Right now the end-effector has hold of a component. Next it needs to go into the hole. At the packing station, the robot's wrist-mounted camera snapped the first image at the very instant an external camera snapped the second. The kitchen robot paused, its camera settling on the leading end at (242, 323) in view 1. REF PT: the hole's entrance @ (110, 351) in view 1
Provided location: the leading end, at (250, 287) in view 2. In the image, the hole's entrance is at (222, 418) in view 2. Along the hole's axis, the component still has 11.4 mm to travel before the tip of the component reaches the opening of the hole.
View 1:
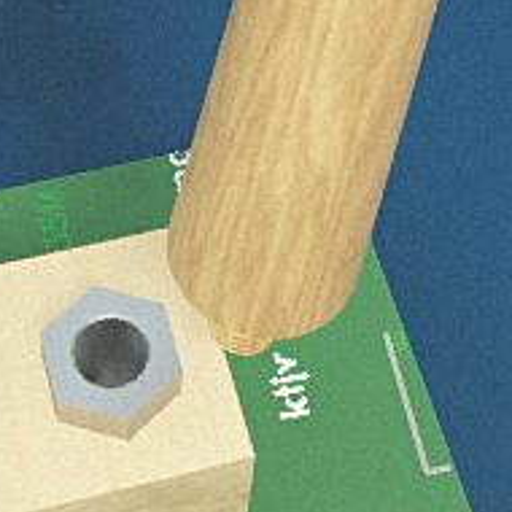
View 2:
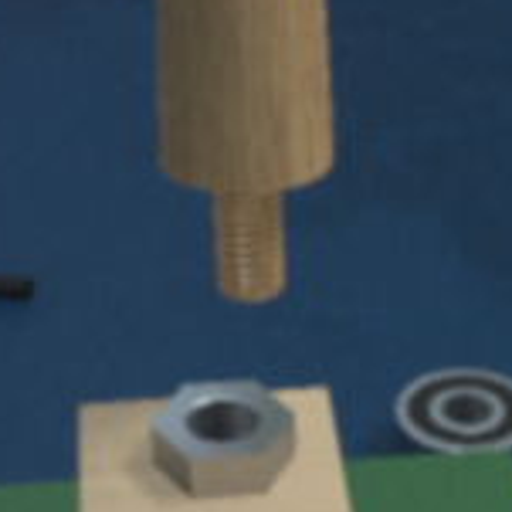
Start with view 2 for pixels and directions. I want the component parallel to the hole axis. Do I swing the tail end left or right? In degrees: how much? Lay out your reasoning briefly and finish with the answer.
Leading end at (250, 287)
30 mm back along its center line: (244, 94)
If it were straight, that would be at (242, 101)
The difference has a component of 1.9 px right
At about 7.19 px/mm, that's 1.9 / 7.19 = 0.3 mm
Its tail end leans asin(0.3 / 30) = 1° that way, so its leading end points left
Answer: 1° left
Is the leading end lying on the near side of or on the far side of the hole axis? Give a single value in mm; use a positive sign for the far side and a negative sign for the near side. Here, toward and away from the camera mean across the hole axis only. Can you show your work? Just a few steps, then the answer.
View 2: leading end at (250, 287), hole at (222, 418)
View 1: leading end at (242, 323), hole at (110, 351)
Let g be the gap along the axis, d the offset away from view 2's camera, and s the offset to the right in view 2
s ≈ 5.1 mm
In view 2 it looks 19.3 mm out along the axis: 0.81 g + 0.58 d - 0.01 s = 19.3
In view 1 it looks 17.9 mm across the axis (right is positive): 0.99 d + 0.16 s = 17.9
Solving: g = 11.5 mm, d = 17.3 mm
Answer: +17.3
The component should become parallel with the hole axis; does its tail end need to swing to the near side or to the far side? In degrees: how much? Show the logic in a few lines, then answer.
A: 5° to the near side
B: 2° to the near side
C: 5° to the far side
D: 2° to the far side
Leading end at (250, 287)
30 mm back along its center line: (244, 94)
If it were straight, that would be at (242, 101)
The difference has a component of 8.0 px to the far side
At about 3.14 px/mm, that's 8.0 / 3.14 = 2.5 mm
Its tail end leans asin(2.5 / 30) = 5° that way, so its leading end points to the near side
Answer: A
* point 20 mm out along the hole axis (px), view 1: (108, 284)
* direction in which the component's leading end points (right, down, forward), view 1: [-0.11, 0.62, 0.78]
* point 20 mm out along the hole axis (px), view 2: (215, 301)
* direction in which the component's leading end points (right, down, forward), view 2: [0.01, 0.84, 0.54]
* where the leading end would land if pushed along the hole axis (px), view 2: (253, 351)
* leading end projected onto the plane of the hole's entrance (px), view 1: (238, 360)
